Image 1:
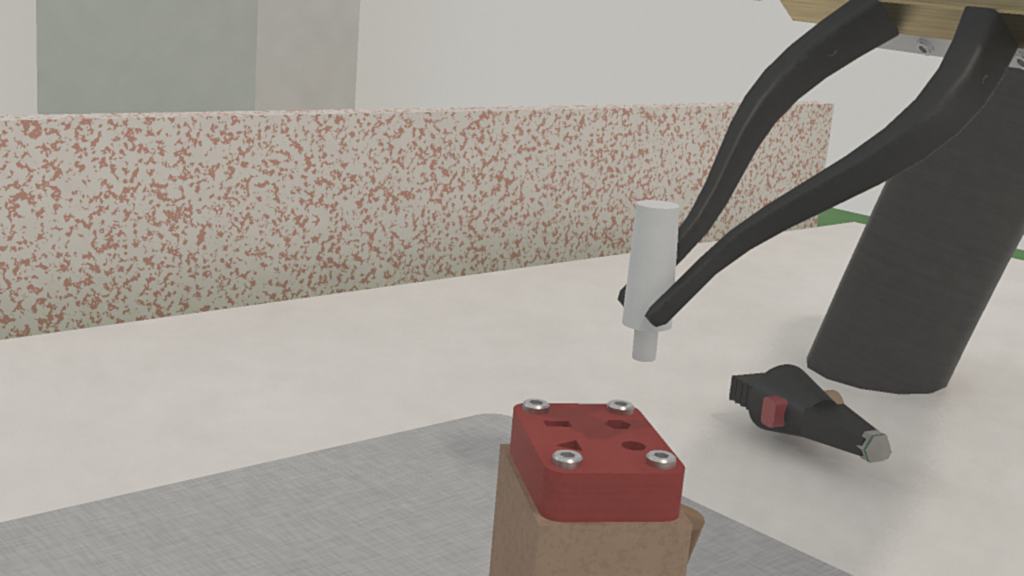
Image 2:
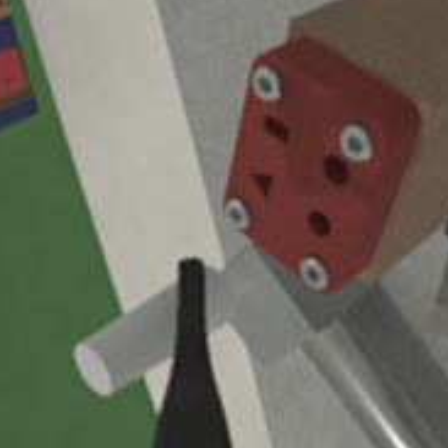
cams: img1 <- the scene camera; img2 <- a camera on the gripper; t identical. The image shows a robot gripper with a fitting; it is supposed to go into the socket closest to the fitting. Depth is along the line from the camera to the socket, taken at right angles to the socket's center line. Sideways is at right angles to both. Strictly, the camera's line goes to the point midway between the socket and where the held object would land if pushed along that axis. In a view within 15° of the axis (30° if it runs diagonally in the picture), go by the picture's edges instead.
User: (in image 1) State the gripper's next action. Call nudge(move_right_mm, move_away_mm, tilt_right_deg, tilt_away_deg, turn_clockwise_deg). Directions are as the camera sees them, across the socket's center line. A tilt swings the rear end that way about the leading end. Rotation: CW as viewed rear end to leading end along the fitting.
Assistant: nudge(-0.1, 0.1, 1, 1, 0)
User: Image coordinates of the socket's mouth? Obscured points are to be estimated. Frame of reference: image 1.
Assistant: (633, 445)
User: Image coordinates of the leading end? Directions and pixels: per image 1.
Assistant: (643, 358)
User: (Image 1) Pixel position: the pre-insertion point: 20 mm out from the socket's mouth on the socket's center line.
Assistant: (642, 365)
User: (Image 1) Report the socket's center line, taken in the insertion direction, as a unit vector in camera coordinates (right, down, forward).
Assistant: [-0.08, 0.97, 0.25]
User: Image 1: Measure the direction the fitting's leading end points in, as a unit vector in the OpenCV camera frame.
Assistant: [-0.06, 0.96, 0.26]
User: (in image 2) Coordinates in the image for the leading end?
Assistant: (246, 273)
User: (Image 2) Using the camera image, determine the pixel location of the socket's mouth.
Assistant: (319, 224)
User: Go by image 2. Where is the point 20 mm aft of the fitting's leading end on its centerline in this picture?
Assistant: (166, 324)
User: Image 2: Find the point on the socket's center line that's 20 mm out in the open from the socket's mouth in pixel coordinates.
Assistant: (252, 269)
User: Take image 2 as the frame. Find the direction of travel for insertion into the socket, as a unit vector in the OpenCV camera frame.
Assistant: [0.71, -0.41, 0.58]
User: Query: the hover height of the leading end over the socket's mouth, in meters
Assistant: 0.022
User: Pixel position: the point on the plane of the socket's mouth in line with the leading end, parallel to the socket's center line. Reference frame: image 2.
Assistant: (319, 224)
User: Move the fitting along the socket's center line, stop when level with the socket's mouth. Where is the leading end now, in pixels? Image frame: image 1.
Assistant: (633, 446)
